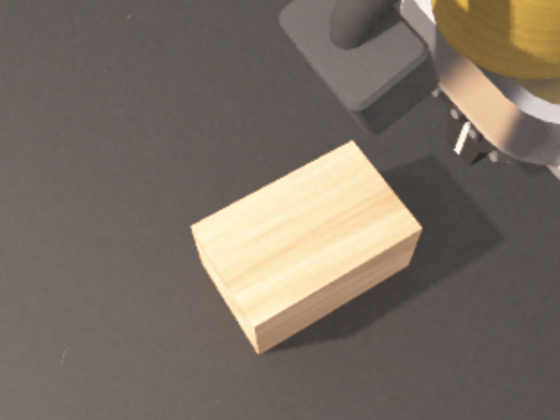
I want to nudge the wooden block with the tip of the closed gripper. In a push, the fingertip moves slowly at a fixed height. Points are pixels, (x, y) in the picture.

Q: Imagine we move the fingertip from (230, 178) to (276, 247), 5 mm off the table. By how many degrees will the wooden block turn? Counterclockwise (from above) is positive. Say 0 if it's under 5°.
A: 13
